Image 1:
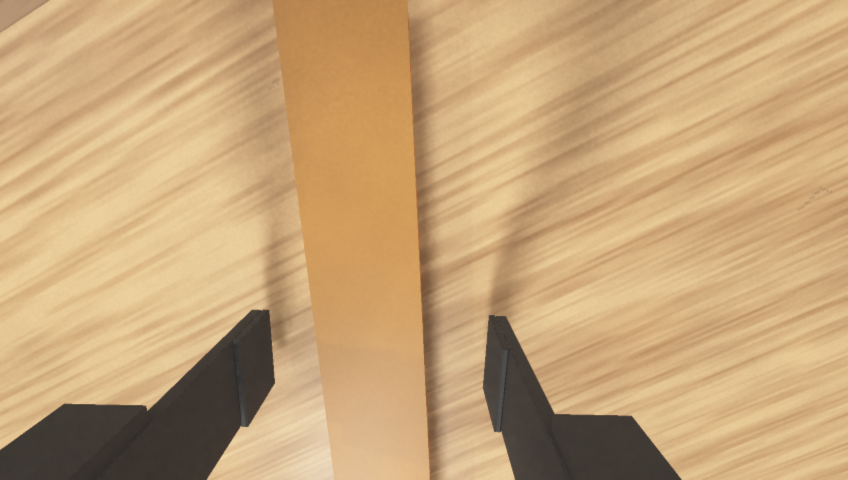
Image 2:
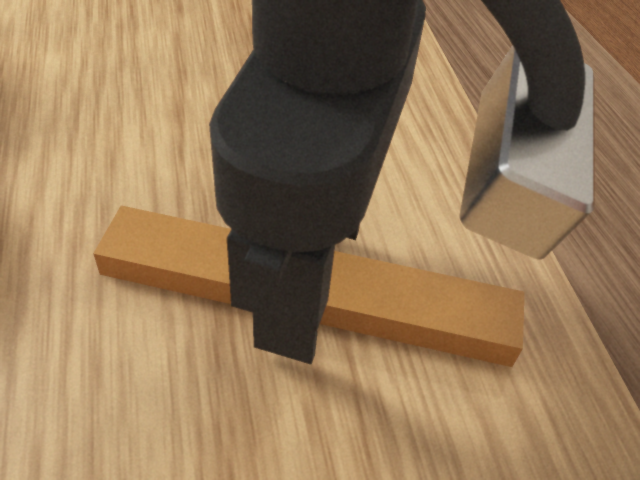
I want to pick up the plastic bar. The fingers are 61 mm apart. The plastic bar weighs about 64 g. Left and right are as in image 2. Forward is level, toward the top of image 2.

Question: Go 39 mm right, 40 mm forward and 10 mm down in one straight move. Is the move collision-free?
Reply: No.
